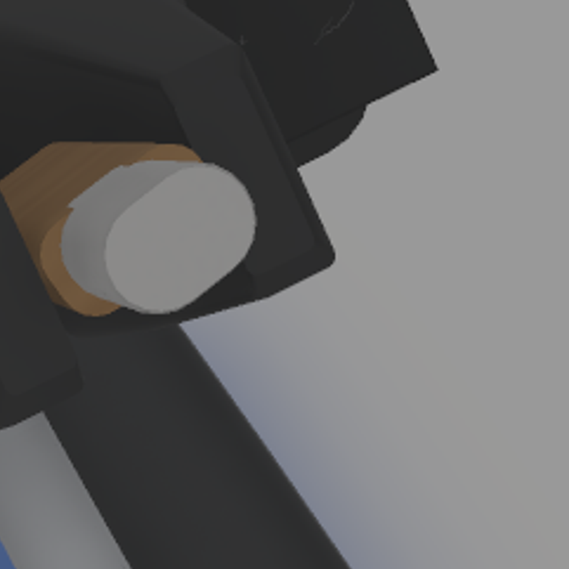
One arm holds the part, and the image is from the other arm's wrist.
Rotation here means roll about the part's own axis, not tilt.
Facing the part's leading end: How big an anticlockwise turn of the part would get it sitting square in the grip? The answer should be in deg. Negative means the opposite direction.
-12

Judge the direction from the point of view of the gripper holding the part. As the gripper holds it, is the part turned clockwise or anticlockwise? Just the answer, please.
Clockwise
